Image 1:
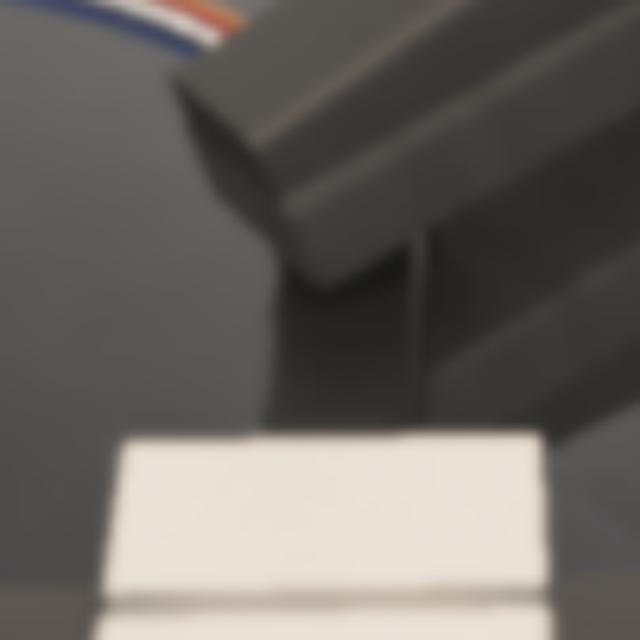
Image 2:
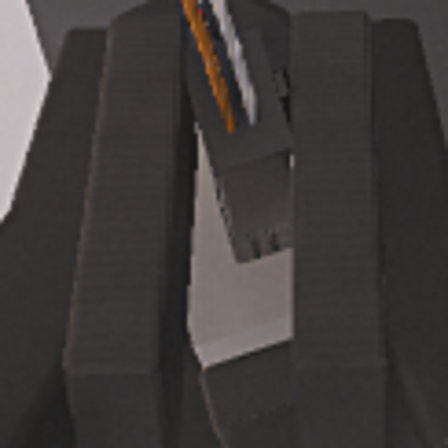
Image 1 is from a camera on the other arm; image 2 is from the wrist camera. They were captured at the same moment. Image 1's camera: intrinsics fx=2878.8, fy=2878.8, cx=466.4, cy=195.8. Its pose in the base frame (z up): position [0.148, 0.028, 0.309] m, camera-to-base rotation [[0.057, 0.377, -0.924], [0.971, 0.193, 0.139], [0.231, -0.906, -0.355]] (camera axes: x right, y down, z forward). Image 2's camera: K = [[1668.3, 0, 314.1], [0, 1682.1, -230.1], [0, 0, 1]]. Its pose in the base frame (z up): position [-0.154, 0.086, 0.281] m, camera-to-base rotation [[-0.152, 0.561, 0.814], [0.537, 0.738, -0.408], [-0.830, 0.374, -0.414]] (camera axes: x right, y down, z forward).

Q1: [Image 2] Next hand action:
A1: It's lined up and straight, so guide it straight in.
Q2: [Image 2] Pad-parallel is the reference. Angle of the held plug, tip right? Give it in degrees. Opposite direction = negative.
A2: 0
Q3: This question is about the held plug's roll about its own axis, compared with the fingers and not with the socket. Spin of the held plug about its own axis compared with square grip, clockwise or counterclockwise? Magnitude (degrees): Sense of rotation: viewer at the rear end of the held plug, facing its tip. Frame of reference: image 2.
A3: 16 degrees counterclockwise
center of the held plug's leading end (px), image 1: (343, 464)
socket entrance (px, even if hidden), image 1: (339, 578)
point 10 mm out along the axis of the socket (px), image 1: (344, 463)
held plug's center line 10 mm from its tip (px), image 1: (347, 360)
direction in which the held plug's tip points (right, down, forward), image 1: [0.01, 0.55, -0.83]
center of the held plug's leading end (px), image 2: (251, 183)
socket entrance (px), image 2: (256, 210)
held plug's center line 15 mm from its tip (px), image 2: (243, 139)
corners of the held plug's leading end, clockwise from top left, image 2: (206, 149), (270, 129), (298, 218), (232, 239)
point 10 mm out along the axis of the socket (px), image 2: (251, 184)
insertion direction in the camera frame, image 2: [0.02, 0.47, 0.88]
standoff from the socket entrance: 0.010 m
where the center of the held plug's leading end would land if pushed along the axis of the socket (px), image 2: (256, 209)
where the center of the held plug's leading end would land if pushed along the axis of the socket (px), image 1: (338, 580)
